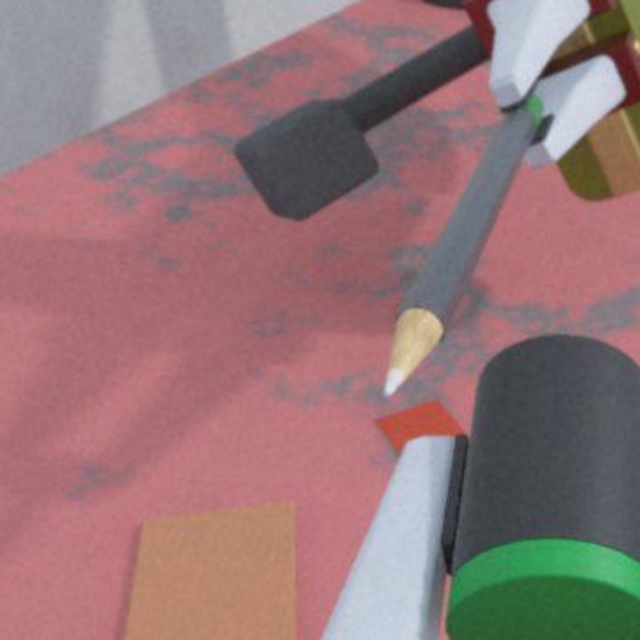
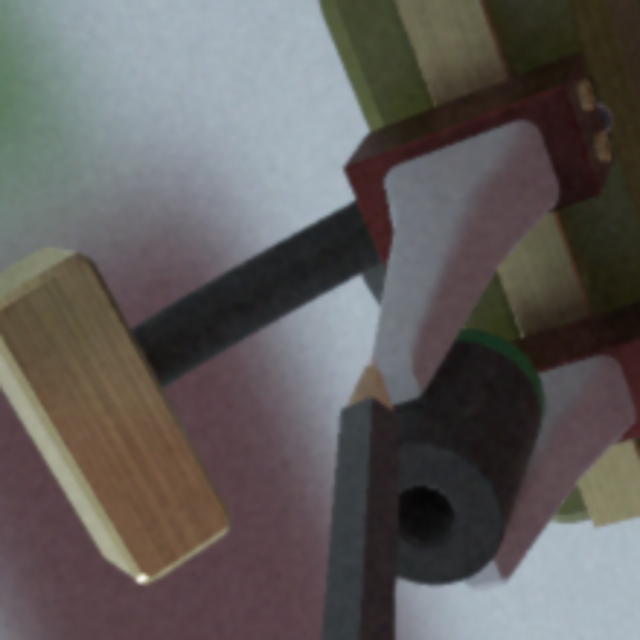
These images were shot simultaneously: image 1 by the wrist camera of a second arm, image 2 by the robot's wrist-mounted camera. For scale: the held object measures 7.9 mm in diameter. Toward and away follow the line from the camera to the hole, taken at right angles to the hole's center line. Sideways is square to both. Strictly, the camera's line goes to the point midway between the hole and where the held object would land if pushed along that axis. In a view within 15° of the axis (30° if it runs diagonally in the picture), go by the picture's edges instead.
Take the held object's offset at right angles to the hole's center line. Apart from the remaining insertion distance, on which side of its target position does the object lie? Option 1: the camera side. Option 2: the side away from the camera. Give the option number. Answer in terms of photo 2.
1

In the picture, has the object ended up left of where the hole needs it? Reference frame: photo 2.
Yes

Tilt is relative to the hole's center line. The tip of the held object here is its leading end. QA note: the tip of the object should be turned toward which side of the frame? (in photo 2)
Right

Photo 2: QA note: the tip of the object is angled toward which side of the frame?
Left
